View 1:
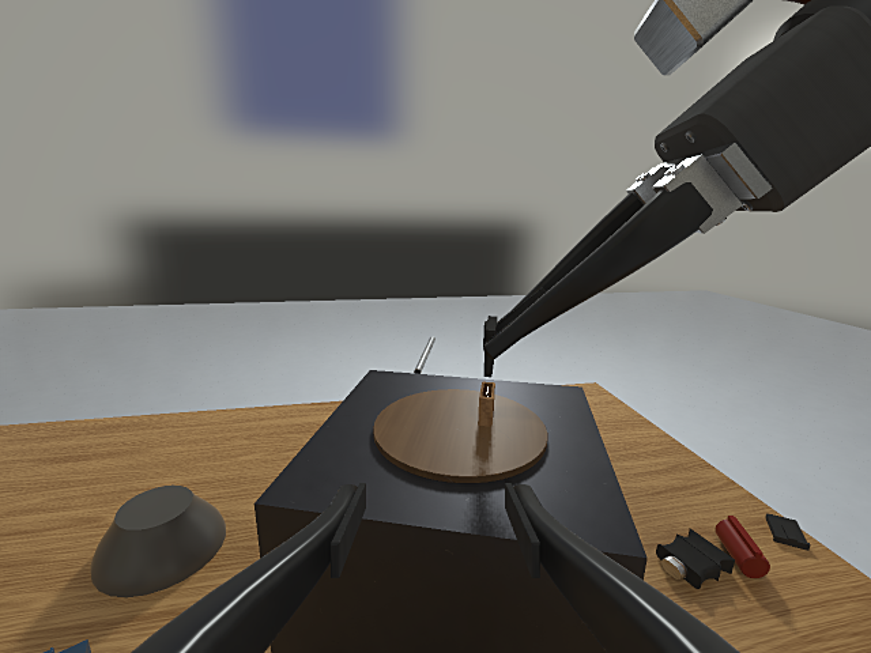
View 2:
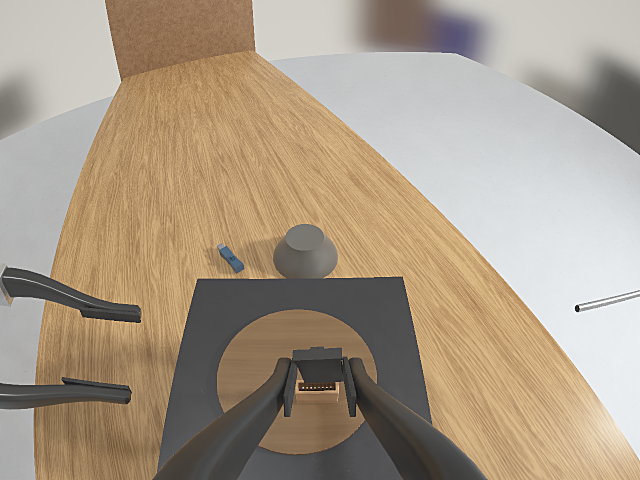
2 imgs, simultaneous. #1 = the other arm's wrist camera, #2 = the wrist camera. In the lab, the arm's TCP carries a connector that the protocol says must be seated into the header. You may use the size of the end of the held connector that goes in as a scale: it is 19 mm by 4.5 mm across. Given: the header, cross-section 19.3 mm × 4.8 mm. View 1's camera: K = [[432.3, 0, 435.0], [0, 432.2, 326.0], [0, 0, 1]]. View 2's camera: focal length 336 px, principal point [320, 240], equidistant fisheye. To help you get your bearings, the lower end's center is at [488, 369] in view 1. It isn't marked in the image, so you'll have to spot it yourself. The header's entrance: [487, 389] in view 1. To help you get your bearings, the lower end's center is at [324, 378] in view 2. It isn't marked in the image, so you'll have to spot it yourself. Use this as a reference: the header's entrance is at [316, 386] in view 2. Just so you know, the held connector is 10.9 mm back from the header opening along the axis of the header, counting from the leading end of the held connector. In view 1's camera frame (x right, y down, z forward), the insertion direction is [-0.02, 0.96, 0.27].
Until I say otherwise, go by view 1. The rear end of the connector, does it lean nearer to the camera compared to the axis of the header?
Yes
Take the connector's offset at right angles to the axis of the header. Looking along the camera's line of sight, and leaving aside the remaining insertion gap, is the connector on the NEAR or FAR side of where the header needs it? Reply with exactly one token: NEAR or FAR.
FAR
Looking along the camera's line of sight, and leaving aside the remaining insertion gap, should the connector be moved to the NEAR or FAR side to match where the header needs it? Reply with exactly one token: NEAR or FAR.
NEAR
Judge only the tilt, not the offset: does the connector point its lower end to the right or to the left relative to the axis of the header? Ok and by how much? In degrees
0°
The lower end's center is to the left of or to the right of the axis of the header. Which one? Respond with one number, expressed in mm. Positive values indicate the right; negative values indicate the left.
0
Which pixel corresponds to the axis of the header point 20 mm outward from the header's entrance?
[489, 355]
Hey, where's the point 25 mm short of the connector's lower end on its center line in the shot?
[491, 327]
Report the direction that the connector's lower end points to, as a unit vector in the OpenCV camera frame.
[0.00, 0.92, 0.38]
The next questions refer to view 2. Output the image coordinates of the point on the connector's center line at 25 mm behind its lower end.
[317, 356]
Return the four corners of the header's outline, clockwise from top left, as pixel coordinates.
[298, 382], [335, 381], [336, 390], [297, 391]
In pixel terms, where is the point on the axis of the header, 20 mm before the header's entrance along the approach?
[316, 371]
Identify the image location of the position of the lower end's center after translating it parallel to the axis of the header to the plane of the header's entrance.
[323, 386]
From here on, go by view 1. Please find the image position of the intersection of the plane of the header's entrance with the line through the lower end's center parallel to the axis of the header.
[487, 387]
